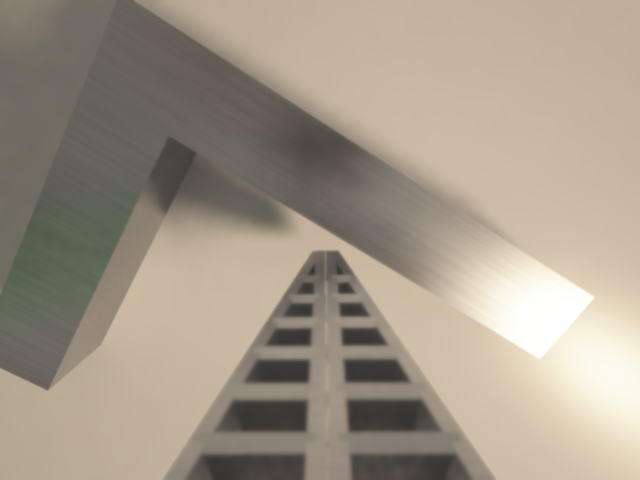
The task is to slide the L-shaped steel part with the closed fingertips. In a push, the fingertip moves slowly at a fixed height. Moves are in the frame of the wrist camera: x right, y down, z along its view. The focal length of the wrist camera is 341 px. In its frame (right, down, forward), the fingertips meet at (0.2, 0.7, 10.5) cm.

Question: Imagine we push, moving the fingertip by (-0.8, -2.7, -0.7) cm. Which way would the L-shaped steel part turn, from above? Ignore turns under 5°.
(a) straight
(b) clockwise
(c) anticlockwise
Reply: c
